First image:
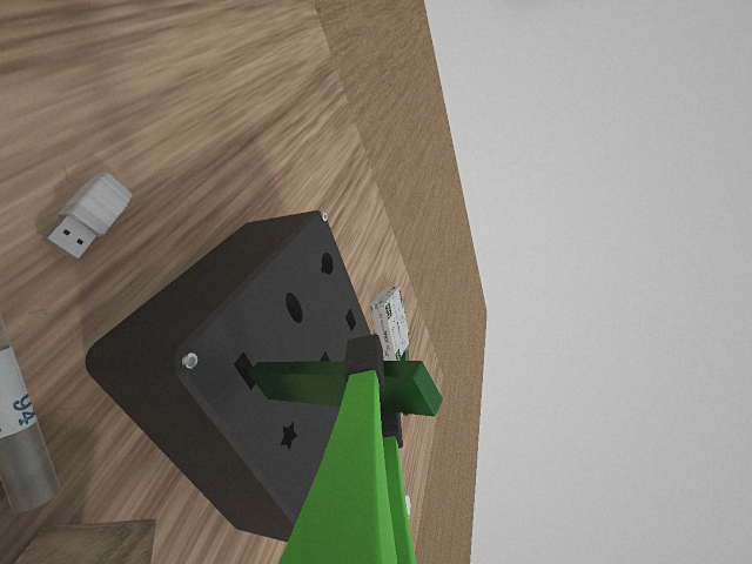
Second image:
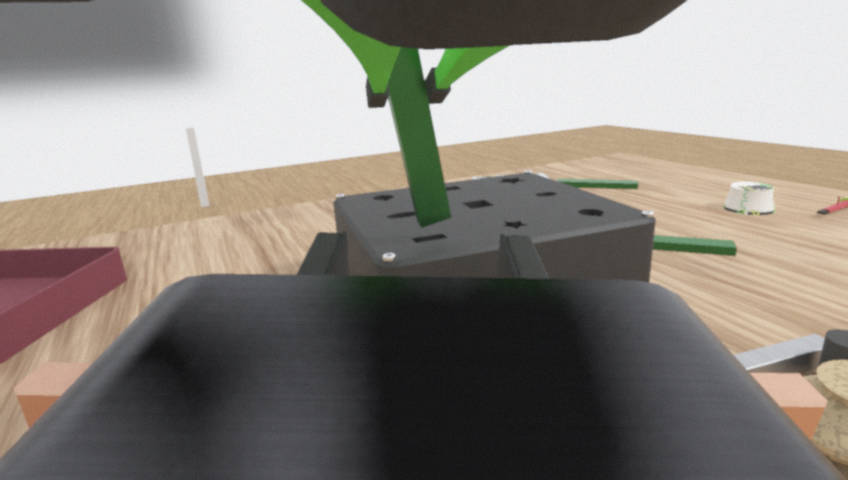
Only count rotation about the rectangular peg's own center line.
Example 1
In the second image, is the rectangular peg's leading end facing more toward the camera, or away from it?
away

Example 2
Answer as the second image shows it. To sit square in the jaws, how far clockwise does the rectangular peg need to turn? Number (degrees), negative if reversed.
+6.6

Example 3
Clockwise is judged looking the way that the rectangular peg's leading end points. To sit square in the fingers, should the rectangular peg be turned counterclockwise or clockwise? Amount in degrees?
clockwise, 6.6°
